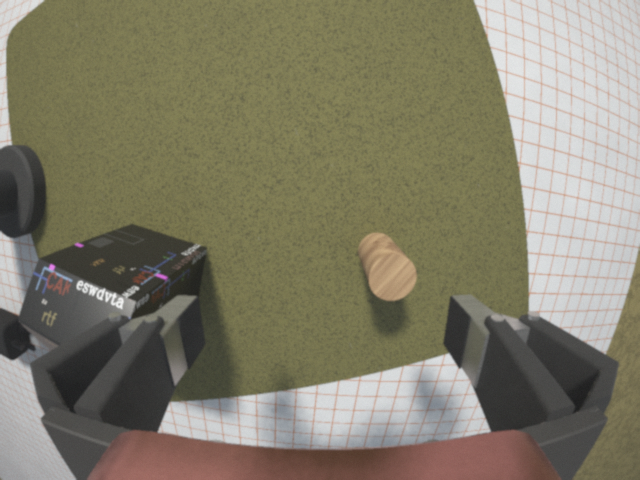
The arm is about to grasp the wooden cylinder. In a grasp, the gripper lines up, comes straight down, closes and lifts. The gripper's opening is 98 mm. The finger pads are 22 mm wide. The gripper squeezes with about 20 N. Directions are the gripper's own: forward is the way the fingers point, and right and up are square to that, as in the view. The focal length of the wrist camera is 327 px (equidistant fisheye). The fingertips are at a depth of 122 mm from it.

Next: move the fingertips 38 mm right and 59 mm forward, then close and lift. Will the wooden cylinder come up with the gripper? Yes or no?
Yes

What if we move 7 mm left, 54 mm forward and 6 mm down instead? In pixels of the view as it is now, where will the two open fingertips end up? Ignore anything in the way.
(224, 286) and (400, 287)

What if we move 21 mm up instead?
(195, 271) and (452, 270)
